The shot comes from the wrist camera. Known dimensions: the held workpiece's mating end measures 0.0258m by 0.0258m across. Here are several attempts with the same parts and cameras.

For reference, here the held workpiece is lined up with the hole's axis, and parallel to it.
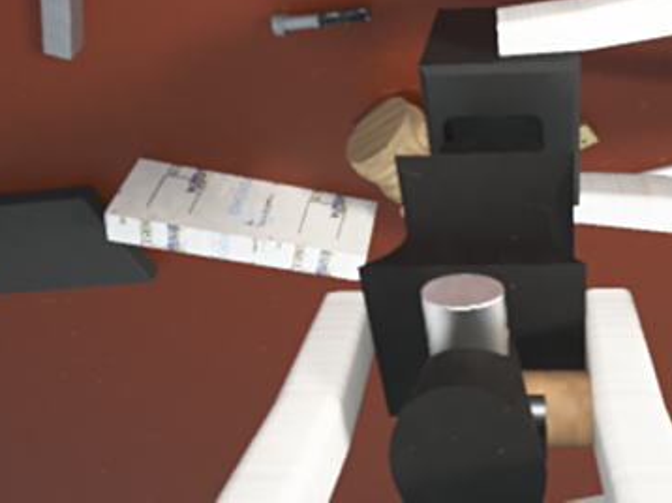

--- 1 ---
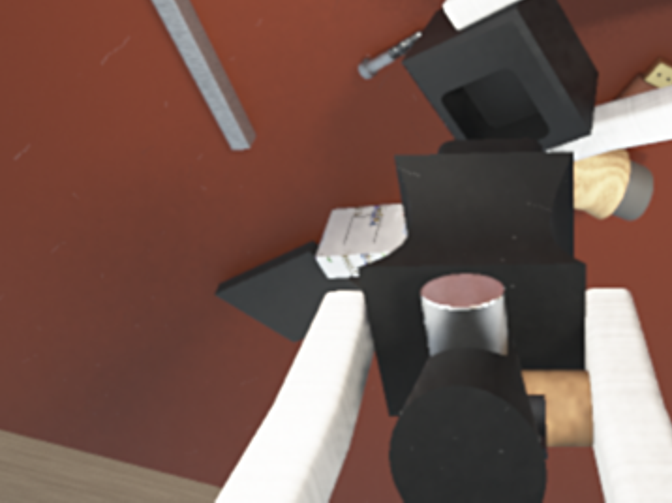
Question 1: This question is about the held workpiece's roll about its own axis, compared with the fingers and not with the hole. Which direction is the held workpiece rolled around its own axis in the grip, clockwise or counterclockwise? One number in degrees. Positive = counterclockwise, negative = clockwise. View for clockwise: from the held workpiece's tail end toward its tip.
0
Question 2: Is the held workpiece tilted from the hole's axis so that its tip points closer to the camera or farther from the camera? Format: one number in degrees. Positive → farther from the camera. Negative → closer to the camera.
+5
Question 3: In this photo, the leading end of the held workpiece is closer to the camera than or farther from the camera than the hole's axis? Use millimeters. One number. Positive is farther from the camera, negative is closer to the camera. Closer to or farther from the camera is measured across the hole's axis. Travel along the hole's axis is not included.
-4.3
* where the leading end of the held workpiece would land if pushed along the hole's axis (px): (514, 109)

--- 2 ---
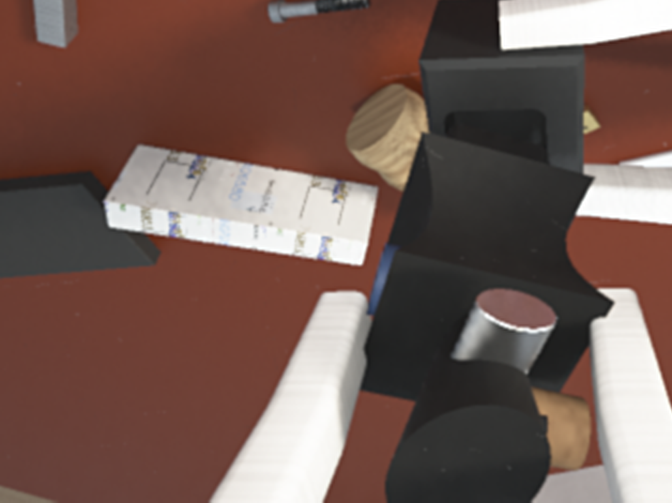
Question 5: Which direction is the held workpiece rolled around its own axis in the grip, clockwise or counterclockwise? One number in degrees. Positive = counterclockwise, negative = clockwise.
-21
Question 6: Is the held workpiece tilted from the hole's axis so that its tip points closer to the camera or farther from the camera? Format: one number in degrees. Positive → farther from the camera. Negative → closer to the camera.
-1
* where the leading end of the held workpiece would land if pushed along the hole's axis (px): (488, 151)

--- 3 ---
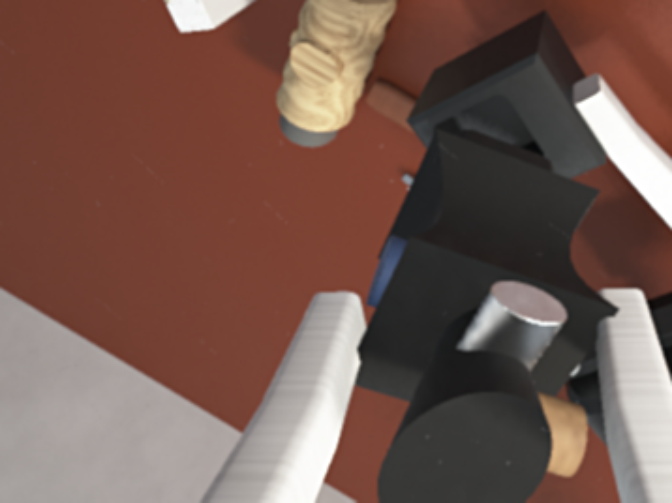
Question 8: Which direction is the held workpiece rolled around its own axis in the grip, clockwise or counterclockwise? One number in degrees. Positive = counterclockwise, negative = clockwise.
-26
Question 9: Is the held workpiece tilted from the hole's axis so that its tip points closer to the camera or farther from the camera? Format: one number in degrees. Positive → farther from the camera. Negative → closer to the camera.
-2
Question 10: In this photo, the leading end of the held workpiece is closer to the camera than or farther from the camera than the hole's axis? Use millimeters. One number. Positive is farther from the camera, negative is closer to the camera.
-7.0
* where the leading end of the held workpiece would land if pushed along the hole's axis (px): (502, 126)

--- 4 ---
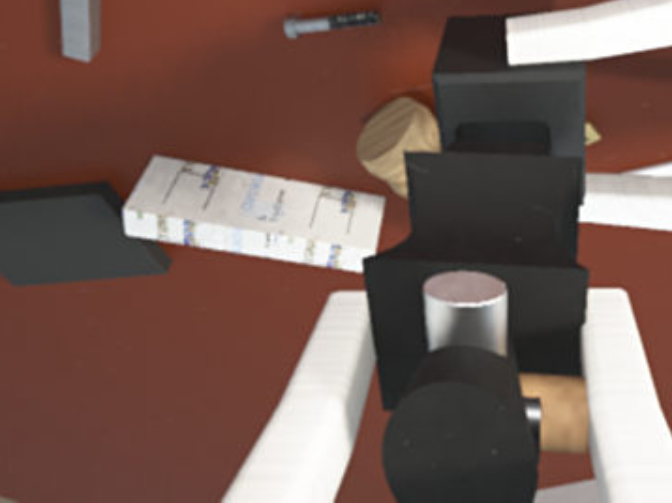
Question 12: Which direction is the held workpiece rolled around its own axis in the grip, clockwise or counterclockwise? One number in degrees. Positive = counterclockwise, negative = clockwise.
-2
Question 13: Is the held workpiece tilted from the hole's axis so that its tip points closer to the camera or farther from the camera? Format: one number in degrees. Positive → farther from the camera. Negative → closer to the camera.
+2
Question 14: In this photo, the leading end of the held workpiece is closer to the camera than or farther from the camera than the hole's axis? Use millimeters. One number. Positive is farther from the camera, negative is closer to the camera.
-5.3
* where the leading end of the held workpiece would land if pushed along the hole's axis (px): (502, 144)
